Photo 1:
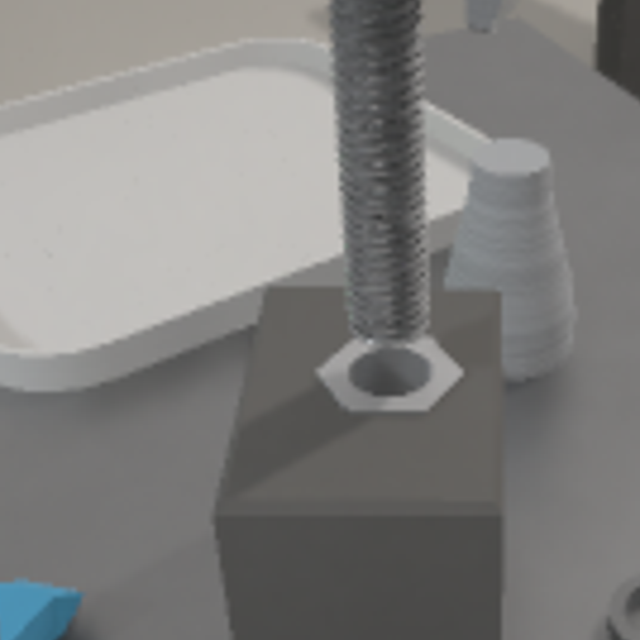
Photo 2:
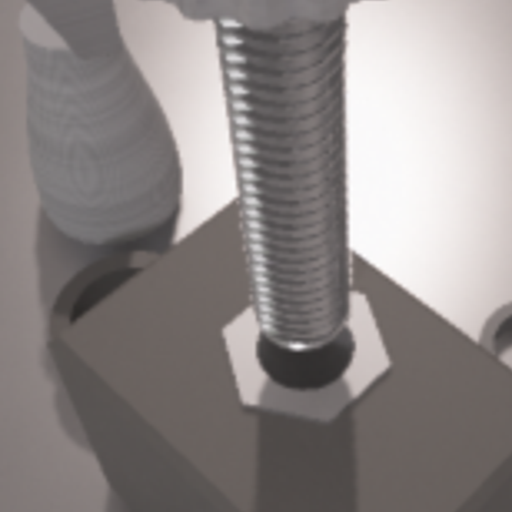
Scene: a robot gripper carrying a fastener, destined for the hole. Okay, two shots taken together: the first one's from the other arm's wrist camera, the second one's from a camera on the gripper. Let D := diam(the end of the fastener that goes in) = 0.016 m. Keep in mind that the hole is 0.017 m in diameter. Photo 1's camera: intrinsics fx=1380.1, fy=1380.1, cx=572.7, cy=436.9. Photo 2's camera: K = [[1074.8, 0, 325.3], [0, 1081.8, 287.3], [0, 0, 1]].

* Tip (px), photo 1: (389, 326)
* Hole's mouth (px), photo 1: (390, 371)
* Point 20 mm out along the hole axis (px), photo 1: (386, 287)
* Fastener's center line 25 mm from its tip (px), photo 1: (384, 213)
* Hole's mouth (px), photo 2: (305, 346)
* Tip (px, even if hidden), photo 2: (302, 310)
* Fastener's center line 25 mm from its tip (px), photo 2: (295, 212)
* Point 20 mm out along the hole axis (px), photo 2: (300, 278)
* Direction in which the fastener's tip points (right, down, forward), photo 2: [0.02, 0.58, 0.82]
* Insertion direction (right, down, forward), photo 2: [0.02, 0.57, 0.82]
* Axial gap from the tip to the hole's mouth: 0.011 m
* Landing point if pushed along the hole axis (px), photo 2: (305, 345)
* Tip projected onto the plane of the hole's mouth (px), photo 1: (390, 371)

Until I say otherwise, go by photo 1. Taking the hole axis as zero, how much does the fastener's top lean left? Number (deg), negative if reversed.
0

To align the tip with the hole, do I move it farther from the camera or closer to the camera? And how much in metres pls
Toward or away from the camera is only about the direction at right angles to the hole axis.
0.000 m
